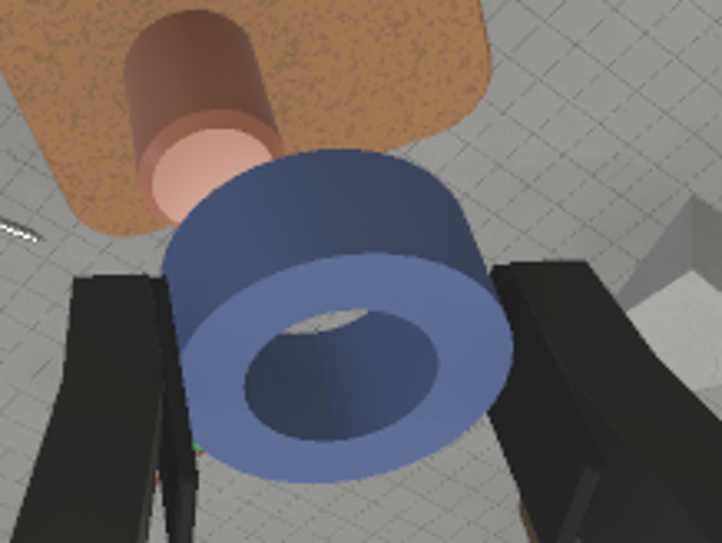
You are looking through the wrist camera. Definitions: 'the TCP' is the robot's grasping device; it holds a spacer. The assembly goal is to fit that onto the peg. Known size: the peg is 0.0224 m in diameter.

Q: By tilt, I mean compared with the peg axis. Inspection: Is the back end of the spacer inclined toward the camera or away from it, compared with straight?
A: The back end is inclined 3° away from the camera.
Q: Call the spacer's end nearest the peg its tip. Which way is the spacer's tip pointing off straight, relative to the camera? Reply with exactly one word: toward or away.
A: toward
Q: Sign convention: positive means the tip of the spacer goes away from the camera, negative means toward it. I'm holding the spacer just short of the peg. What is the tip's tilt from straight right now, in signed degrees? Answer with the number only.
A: -3
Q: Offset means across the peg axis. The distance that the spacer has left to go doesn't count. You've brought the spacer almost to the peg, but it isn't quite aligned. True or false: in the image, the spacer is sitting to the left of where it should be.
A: False
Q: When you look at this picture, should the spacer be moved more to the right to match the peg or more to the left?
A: left
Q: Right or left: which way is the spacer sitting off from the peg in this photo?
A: right
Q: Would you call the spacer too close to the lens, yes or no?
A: Yes
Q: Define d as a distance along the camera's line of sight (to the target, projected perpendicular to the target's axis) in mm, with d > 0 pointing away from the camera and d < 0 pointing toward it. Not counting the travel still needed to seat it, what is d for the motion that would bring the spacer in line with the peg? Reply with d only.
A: 2.4
